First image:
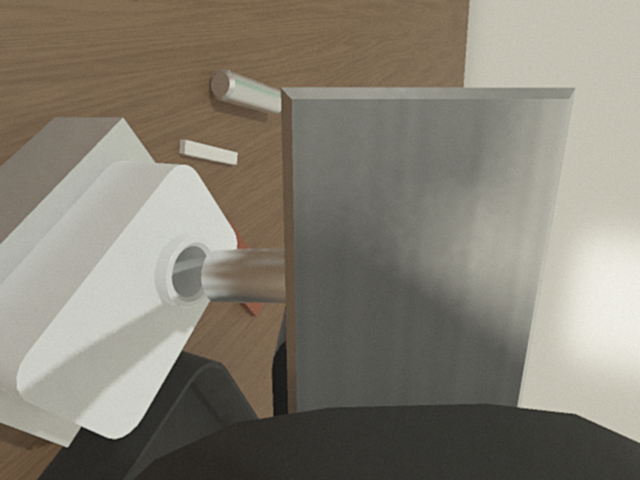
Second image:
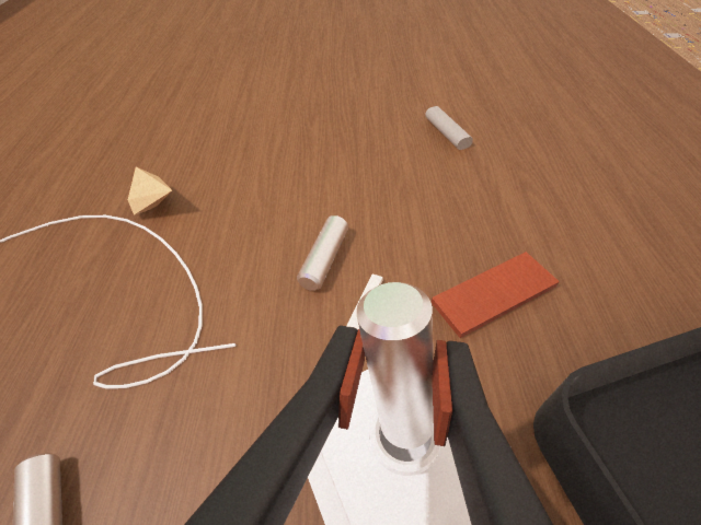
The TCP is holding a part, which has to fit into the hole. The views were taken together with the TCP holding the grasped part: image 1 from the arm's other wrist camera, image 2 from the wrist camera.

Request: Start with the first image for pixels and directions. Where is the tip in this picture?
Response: (212, 276)

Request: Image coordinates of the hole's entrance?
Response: (194, 272)

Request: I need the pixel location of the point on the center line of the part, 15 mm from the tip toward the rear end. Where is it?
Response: (251, 275)

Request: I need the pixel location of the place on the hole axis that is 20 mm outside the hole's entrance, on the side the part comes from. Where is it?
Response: (241, 282)

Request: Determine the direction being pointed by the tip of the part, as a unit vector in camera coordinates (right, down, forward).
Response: [-0.93, 0.04, 0.36]

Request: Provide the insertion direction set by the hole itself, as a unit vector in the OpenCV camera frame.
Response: [-0.90, -0.13, 0.42]

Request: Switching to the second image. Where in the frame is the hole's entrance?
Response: (405, 431)

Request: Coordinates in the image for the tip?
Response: (407, 424)

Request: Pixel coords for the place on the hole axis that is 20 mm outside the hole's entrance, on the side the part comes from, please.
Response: (410, 411)

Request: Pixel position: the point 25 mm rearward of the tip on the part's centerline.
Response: (402, 384)

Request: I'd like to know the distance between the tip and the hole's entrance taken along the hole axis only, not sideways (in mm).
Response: 7.9

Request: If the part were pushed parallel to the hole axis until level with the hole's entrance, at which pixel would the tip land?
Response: (405, 431)

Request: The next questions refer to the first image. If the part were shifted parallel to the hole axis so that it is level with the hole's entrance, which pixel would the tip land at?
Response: (194, 272)

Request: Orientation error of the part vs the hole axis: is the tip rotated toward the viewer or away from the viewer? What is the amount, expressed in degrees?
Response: 2.0° toward

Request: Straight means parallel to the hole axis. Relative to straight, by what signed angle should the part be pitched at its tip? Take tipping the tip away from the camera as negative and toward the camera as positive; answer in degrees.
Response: -2.0°

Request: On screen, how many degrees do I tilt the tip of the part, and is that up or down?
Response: 10.2°, up

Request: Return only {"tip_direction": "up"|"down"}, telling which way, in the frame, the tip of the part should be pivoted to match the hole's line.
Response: {"tip_direction": "up"}
